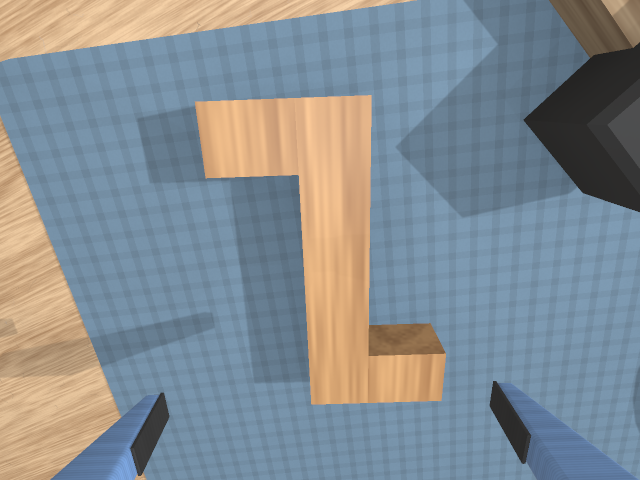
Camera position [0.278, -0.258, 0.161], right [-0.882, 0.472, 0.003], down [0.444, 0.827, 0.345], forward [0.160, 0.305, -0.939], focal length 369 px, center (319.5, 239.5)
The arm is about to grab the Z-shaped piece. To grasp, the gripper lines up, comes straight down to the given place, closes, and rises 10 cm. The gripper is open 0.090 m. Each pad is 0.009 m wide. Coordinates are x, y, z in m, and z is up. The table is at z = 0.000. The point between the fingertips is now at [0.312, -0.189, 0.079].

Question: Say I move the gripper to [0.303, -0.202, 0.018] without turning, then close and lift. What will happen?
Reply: It's held firmly, and lifts cleanly.

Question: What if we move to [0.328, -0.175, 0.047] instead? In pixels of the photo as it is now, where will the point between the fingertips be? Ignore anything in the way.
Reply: [305, 377]

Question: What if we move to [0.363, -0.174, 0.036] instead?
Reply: [236, 392]

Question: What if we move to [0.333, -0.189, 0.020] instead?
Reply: [282, 314]
